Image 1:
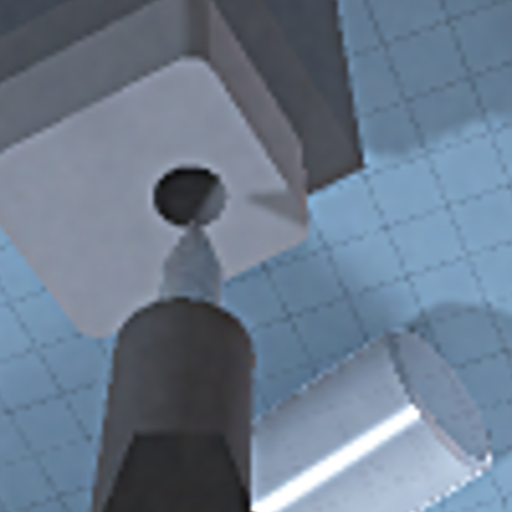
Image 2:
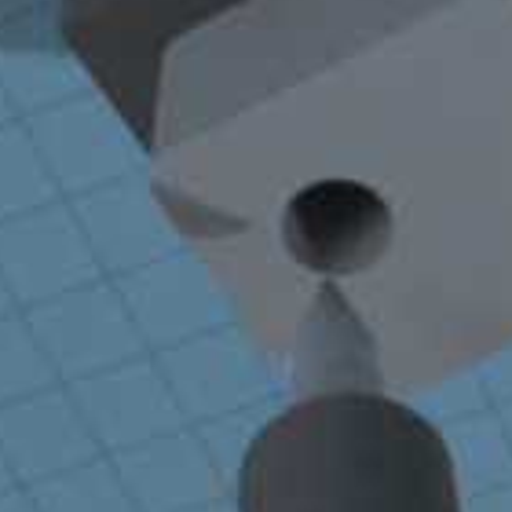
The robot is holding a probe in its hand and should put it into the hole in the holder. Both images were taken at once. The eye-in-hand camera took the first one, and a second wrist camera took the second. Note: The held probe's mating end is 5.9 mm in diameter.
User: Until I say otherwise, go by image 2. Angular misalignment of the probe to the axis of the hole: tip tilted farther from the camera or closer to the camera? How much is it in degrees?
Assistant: 1 degree farther
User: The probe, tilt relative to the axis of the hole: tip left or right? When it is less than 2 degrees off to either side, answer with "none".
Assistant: Left
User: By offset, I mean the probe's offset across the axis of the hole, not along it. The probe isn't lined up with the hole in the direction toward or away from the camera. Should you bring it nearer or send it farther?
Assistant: Nearer
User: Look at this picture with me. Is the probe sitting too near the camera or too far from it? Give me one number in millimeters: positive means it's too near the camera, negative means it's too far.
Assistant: -0.6 mm
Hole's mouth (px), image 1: x=190, y=197
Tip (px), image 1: x=196, y=223
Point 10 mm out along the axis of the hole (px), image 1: x=190, y=253
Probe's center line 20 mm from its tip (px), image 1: x=185, y=348
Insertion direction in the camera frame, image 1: [0.00, -0.55, 0.84]
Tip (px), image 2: x=326, y=283
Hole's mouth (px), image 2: x=337, y=227
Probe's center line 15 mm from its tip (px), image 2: x=340, y=420
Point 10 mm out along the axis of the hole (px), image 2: x=336, y=312
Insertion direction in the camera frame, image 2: [0.00, -0.55, 0.84]
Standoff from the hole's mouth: 5.7 mm
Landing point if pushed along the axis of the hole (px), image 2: x=327, y=235
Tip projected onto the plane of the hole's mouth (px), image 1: x=196, y=192
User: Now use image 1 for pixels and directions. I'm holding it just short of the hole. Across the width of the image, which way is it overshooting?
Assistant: To the right.
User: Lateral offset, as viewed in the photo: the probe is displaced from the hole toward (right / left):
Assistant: Right
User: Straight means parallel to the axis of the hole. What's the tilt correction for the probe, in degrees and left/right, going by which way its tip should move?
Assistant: 3° left
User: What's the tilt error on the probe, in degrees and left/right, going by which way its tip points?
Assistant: 3° right
